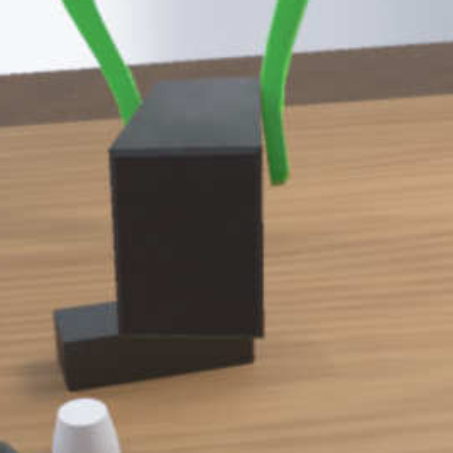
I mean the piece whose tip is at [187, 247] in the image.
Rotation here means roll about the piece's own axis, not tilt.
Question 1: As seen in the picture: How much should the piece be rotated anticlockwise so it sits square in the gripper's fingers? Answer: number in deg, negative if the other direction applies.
7

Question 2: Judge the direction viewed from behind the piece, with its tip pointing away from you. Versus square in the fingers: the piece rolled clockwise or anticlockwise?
anticlockwise

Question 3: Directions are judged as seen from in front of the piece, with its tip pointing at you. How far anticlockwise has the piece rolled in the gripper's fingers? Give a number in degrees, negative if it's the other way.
-7
